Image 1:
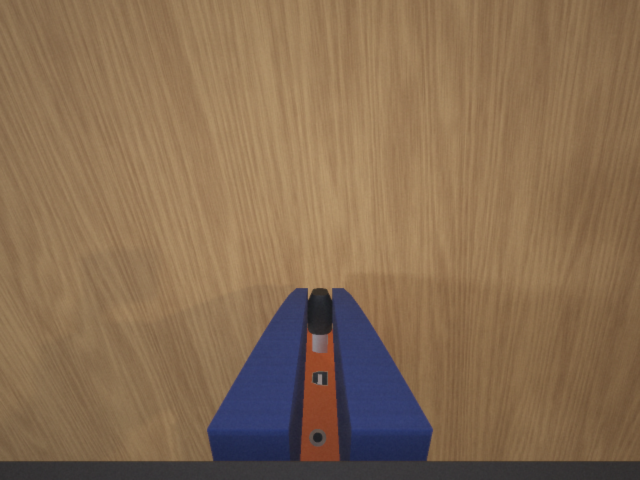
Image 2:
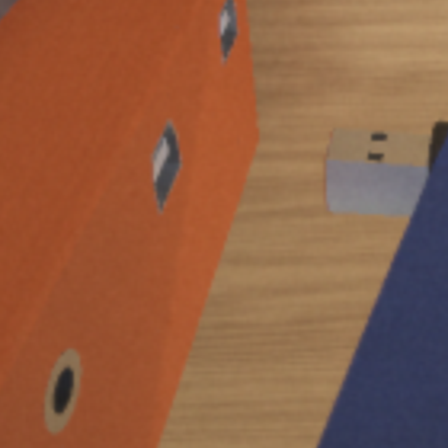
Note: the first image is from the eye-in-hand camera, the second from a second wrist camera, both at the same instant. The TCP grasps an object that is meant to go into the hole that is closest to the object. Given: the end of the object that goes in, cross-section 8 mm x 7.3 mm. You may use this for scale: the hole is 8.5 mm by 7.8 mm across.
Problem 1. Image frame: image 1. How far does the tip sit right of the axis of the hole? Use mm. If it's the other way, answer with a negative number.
-0.6
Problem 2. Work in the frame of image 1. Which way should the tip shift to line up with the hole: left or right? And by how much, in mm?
0.6 mm right
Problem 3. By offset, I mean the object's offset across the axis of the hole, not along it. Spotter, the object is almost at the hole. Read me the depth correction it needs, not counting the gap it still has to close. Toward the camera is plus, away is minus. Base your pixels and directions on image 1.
+0.8 mm
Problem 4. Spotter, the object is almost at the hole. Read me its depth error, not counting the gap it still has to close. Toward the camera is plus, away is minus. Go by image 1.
-0.8 mm
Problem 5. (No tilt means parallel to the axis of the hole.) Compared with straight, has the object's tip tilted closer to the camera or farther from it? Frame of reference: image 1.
Farther from the camera.
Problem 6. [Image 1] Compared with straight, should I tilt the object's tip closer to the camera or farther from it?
Closer to the camera.
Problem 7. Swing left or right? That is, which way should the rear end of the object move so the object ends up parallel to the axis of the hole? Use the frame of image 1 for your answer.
Right
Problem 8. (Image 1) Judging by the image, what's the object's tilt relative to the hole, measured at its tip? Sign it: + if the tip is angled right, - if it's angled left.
2°
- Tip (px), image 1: (319, 347)
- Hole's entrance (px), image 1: (320, 377)
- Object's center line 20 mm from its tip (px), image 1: (319, 314)
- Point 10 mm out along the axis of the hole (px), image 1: (320, 362)
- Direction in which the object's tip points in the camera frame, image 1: [0.00, 0.94, 0.33]
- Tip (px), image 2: (329, 166)
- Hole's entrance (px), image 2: (166, 163)
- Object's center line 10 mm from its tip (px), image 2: (413, 171)
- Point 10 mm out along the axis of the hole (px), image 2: (253, 169)
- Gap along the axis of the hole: 18.8 mm
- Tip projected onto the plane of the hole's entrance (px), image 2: (167, 155)
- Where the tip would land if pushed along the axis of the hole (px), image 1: (318, 376)
